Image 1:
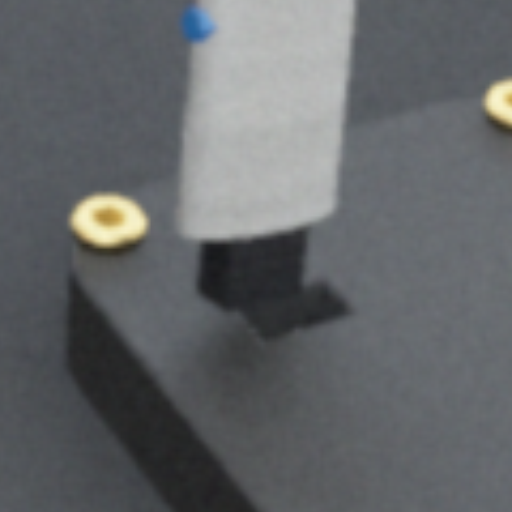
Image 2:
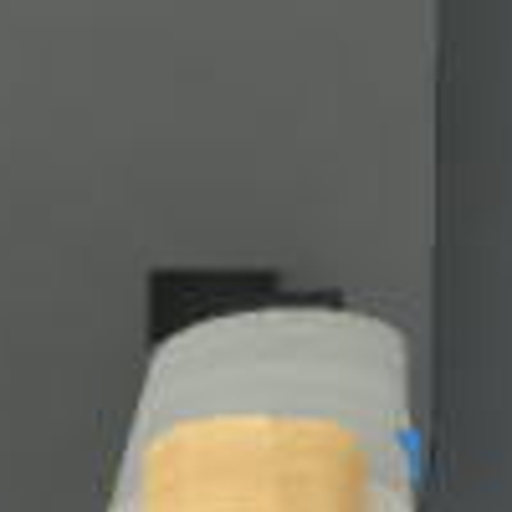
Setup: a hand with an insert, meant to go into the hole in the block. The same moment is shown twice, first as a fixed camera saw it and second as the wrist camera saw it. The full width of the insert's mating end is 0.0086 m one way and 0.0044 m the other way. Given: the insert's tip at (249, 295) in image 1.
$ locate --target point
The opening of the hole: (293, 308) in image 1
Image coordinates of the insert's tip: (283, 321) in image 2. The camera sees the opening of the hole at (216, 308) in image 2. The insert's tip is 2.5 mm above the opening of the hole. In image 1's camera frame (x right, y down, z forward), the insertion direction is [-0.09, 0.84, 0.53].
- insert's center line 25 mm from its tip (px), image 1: (273, 32)
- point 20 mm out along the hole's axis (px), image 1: (313, 130)
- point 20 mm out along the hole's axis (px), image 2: (241, 335)
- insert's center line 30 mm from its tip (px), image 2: (262, 486)
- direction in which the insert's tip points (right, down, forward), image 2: [0.06, -0.32, 0.95]
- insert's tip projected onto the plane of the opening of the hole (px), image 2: (279, 318)
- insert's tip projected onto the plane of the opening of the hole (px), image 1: (246, 316)
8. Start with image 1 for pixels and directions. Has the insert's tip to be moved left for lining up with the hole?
no
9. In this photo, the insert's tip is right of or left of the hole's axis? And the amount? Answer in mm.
left, 4.1 mm
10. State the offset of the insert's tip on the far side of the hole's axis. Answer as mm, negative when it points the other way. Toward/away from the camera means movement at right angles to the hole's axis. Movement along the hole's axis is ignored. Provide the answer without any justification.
-1.9
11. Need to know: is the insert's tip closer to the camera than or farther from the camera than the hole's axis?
closer
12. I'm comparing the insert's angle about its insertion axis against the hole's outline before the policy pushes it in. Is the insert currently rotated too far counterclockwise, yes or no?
Yes.
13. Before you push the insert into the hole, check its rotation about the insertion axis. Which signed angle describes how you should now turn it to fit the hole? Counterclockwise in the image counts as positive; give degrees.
-6°
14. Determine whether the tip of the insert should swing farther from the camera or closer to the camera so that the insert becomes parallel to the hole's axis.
farther
